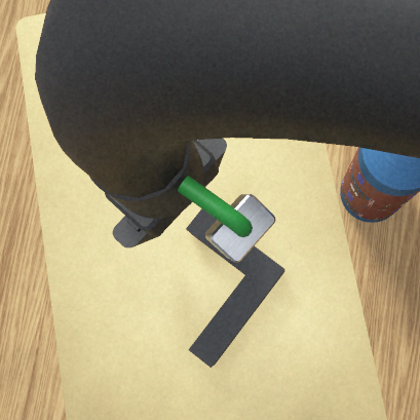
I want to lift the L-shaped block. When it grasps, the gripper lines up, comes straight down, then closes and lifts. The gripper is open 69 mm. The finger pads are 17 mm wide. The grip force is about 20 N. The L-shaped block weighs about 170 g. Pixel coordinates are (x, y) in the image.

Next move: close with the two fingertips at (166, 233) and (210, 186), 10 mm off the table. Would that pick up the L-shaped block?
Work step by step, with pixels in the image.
Way in: clear.
Between the pads: nothing. They close 7 mm to the side of it.
Answer: No.
